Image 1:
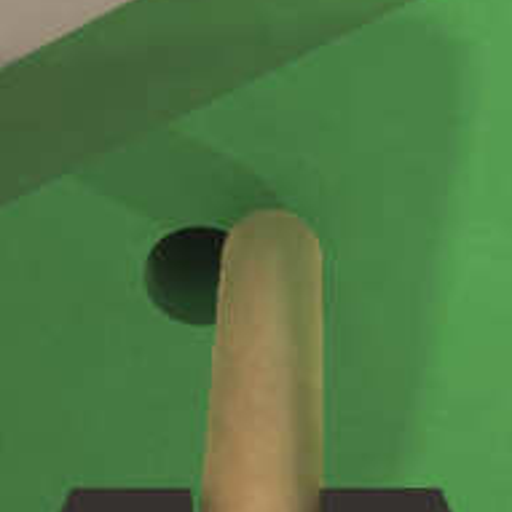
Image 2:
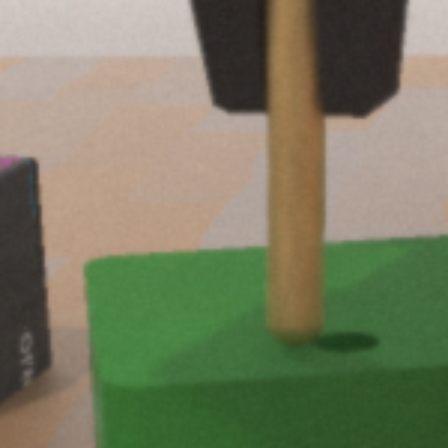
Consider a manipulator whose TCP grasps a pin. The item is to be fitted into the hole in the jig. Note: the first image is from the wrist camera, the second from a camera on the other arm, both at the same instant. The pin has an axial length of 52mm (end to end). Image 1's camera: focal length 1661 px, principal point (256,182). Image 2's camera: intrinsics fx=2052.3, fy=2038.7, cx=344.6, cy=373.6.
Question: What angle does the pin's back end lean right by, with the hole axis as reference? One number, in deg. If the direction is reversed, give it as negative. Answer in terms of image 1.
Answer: -1

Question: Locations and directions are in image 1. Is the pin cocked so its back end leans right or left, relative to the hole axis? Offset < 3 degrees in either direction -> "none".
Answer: none

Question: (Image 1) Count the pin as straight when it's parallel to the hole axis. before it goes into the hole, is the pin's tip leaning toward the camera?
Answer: yes

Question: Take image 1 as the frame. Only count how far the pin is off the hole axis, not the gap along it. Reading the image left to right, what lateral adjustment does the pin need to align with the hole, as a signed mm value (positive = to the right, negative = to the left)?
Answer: -4.9 mm

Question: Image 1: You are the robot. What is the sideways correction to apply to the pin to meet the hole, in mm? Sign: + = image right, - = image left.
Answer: -4.9 mm

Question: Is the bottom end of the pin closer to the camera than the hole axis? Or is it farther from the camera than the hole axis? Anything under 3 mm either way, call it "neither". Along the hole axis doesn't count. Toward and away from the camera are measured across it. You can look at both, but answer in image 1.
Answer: closer

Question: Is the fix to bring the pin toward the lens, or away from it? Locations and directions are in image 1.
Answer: Away from the lens, 4.0 mm.
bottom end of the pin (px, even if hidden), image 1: (272,232)
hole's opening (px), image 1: (200,276)
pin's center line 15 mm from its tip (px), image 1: (267,361)
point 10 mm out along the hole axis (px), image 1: (193,354)
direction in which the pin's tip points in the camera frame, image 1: [0.03, -0.51, 0.86]
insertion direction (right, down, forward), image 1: [0.01, -0.46, 0.89]
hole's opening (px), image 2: (345,342)
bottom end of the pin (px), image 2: (295,346)
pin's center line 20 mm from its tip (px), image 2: (296,183)
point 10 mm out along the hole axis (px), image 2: (344,262)
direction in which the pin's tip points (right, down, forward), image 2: [-0.01, 0.96, 0.27]
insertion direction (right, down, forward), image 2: [0.02, 0.95, 0.32]
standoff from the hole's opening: 0.2 mm
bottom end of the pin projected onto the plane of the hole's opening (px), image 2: (295,347)
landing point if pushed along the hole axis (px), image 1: (272,231)

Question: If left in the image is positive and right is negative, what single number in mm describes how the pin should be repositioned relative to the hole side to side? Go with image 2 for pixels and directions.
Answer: -6.1 mm
